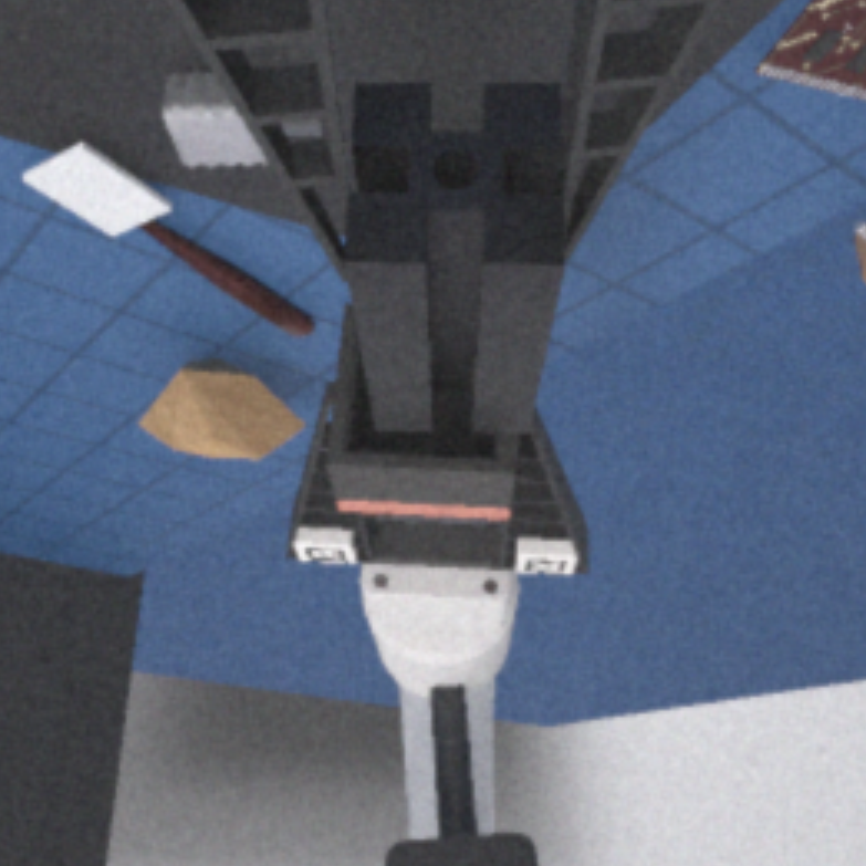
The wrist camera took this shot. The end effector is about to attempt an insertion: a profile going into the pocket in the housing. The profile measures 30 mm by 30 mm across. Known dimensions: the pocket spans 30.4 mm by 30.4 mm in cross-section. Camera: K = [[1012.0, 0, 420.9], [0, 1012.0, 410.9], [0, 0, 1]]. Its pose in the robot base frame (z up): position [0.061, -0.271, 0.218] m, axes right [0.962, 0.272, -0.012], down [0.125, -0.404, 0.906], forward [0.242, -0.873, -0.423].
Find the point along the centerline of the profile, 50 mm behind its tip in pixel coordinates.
[455, 232]
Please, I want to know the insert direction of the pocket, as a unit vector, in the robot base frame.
[0.30, -0.96, 0.01]
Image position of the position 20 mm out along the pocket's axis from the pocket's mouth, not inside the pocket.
[424, 337]
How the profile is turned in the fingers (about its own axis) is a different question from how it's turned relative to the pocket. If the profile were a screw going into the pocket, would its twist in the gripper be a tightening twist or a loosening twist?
It would be a tightening twist of 7.9 degrees.
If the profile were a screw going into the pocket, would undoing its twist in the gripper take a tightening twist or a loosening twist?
It would take a loosening twist of 7.9 degrees.
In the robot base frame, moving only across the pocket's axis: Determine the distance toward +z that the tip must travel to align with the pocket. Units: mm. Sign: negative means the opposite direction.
0
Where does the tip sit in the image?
[453, 362]
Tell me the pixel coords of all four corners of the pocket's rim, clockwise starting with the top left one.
[361, 319], [500, 325], [495, 454], [348, 446]
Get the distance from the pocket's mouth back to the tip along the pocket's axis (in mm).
10 mm
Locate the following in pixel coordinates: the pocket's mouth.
[426, 384]
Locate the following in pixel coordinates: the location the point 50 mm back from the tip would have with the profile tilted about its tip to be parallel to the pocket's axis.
[454, 212]
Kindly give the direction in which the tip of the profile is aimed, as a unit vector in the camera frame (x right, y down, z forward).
[0.02, 0.36, 0.93]
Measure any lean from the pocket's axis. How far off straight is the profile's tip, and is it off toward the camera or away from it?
4.2°, away from the camera
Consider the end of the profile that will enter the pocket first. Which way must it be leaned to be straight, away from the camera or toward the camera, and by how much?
Toward the camera, 4.2°
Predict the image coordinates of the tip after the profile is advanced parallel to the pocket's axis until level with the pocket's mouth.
[453, 384]
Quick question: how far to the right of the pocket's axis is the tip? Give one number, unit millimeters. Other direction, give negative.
6
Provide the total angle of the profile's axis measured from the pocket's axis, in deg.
4.2 deg
